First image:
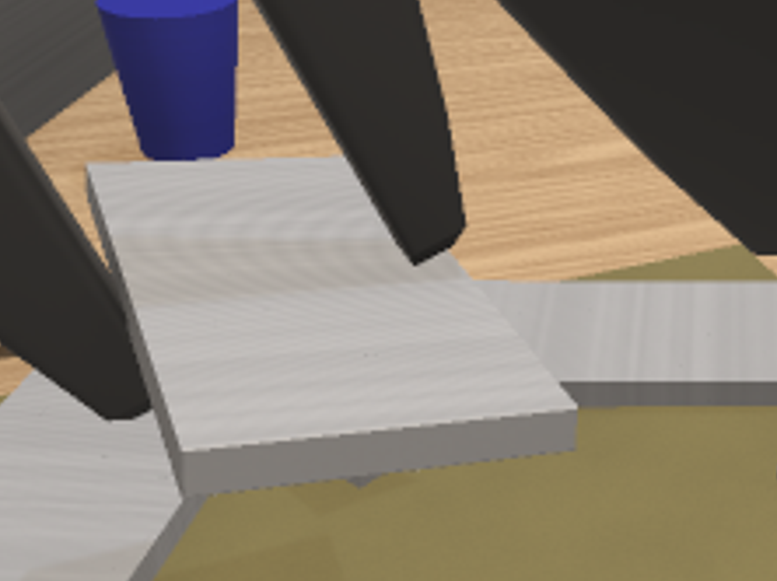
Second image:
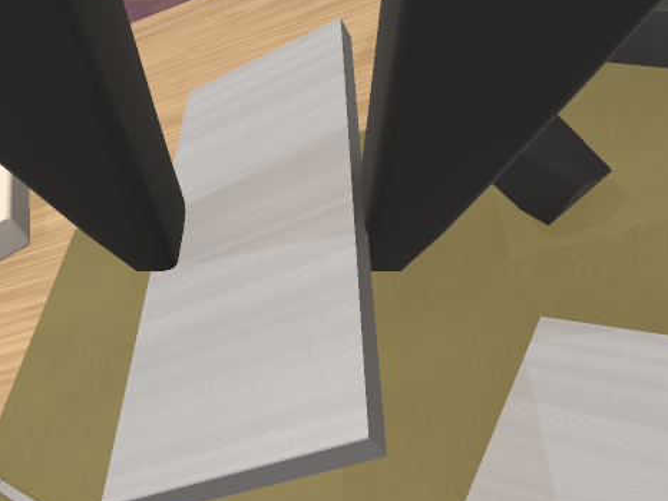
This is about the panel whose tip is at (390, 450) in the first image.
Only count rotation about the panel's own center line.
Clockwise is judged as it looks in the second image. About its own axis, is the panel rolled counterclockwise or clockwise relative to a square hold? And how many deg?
Counterclockwise, 28.0 degrees

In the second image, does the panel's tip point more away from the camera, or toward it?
Away
